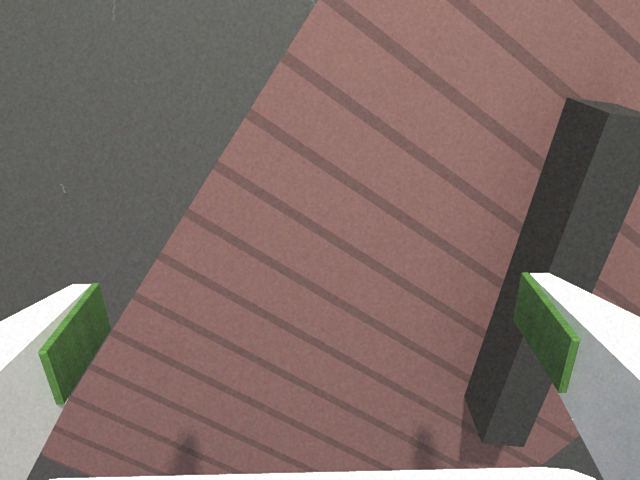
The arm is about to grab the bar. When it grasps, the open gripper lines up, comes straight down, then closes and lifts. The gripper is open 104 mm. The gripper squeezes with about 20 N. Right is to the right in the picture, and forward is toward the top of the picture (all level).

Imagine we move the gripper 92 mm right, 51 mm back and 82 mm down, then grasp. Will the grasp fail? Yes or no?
No

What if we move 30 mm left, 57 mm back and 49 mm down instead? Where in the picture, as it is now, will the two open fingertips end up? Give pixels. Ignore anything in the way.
(104, 356) and (367, 349)

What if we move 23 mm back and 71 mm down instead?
(184, 255) and (441, 249)

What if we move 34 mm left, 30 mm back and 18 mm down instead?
(39, 353) and (371, 345)

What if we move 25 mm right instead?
(203, 305) and (613, 295)

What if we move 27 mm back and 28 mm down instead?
(154, 325) and (470, 318)

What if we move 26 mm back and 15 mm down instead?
(141, 351) and (483, 343)

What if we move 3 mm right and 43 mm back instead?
(144, 430) and (500, 422)
